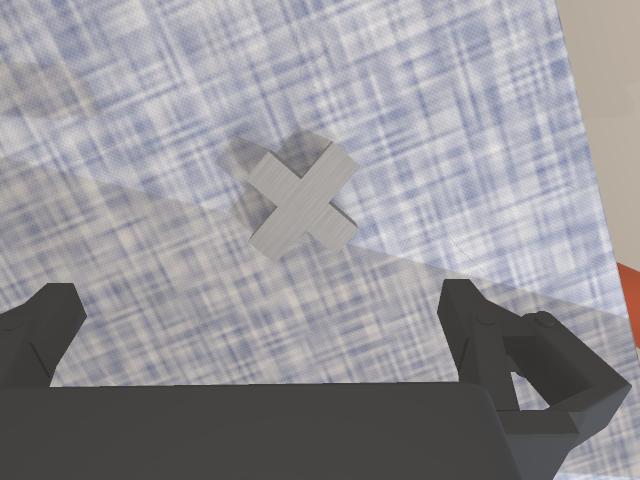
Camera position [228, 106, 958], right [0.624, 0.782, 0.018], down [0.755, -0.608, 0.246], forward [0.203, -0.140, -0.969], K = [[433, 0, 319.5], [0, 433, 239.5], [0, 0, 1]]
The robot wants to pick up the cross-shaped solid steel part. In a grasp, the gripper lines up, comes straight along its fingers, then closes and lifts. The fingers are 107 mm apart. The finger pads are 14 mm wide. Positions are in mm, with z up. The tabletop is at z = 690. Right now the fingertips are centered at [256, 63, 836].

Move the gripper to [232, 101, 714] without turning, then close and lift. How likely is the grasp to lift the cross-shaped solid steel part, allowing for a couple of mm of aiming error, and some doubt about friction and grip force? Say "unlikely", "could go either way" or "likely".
unlikely

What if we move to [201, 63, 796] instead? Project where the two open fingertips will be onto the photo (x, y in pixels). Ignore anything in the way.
[25, 146] and [321, 144]

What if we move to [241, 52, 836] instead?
[16, 284] and [381, 281]

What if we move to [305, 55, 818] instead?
[189, 393] and [483, 388]

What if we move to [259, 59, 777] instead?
[149, 258] and [396, 256]
